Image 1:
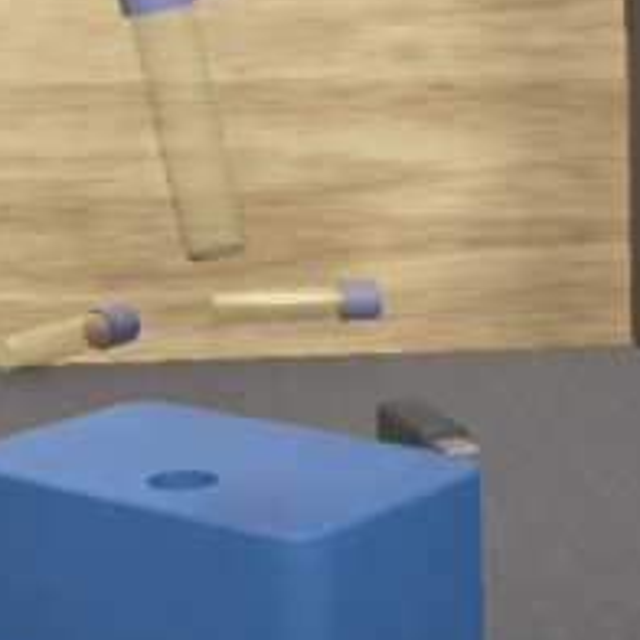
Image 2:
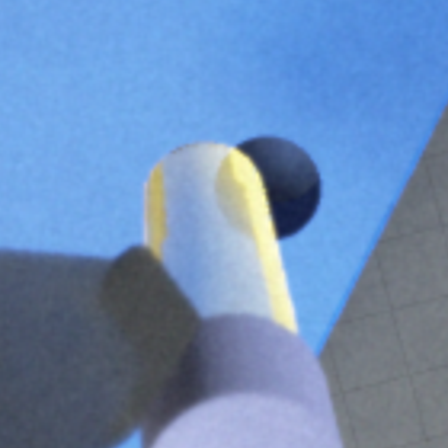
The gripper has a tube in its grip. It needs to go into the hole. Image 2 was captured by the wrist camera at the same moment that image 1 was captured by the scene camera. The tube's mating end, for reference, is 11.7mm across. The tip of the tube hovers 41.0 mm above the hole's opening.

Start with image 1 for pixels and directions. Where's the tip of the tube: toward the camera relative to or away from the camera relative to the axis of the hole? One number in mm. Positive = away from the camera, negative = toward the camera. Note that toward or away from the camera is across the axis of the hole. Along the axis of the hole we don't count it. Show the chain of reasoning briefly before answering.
Leading end at [216, 252], hole at [182, 480]
Gap along the axis ≈ 41.0 mm
Pushed straight in, it lands at [224, 474]
Its miss has a component of 3.8 px away from the camera
Scale that way ≈ 1.54 px/mm
Offset = 3.8 / 1.54 = 2.5 mm
=> +2.5

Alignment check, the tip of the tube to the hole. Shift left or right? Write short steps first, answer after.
Leading end at [216, 252], hole at [182, 480]
Gap along the axis ≈ 41.0 mm
Pushed straight in, it lands at [224, 474]
Its miss has a component of 42.2 px right
Scale that way ≈ 5.5 px/mm
Offset = 42.2 / 5.5 = 7.7 mm
=> Left

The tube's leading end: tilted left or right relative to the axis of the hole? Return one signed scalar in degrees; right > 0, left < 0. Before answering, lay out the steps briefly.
Leading end at [216, 252]
30 mm back along its center line: [180, 92]
If it were straight, that would be at [211, 87]
The difference has a component of 31.6 px left
At about 5.6 px/mm, that's 31.6 / 5.6 = 5.6 mm
Its back end leans asin(5.6 / 30) = 11° that way, so its leading end points right
=> +11

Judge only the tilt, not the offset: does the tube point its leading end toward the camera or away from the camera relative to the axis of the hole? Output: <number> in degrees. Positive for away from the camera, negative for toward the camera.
+4
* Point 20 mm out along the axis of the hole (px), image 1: [178, 371]
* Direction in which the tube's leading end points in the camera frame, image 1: [0.22, 0.96, 0.16]
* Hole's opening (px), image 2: [268, 189]
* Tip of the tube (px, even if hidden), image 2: [203, 195]
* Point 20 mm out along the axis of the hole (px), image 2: [260, 220]
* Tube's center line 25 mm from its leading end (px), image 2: [217, 293]
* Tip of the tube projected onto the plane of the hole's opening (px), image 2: [230, 134]
